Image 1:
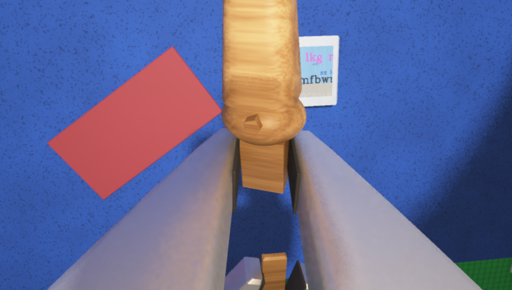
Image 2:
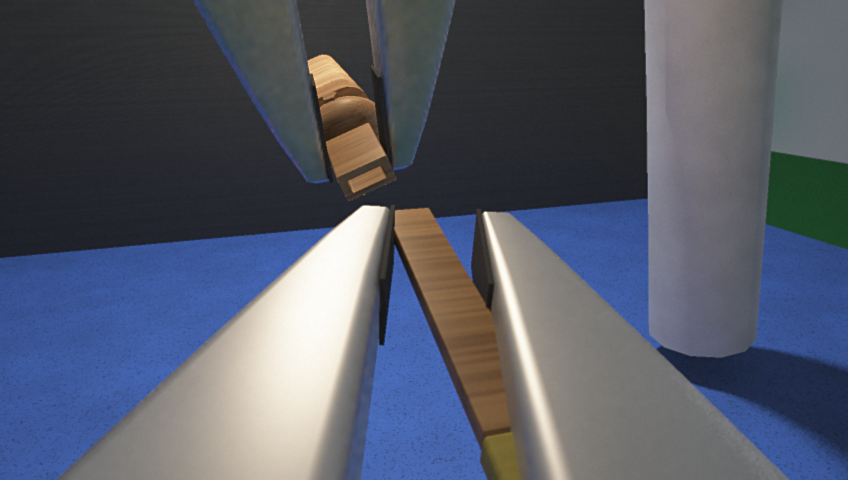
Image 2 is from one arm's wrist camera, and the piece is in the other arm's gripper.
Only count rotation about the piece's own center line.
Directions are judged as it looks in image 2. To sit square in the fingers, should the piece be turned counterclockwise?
no
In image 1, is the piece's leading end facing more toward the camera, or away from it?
away
